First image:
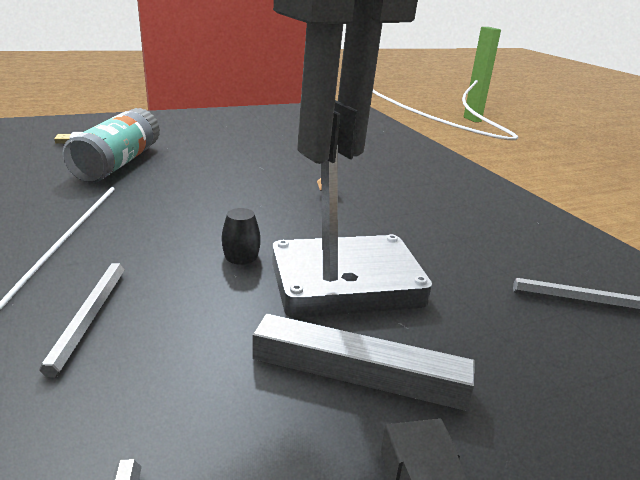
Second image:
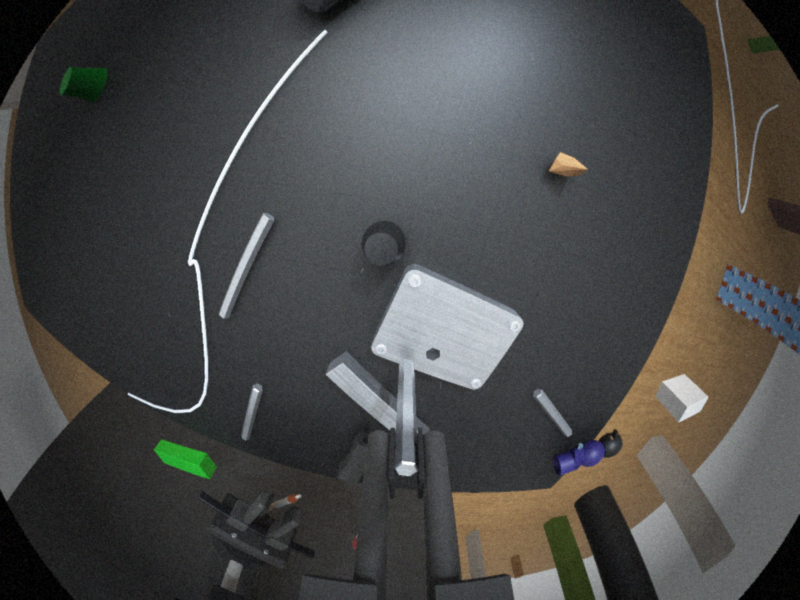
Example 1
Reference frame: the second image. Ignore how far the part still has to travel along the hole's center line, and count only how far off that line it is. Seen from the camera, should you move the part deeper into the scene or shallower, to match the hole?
Shallower
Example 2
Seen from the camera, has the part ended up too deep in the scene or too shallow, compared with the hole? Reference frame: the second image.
Too deep
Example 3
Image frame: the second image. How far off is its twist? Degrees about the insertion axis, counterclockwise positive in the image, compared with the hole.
+14
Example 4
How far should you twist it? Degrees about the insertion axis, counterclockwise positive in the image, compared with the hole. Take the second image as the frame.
-14
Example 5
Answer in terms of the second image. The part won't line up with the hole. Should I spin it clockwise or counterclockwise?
Spin it 14° clockwise.
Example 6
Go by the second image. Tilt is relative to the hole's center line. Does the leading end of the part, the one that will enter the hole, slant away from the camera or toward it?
away
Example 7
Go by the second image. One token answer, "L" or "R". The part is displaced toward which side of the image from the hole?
L
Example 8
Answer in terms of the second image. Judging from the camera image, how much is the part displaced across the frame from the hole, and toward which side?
15.2 mm toward the left
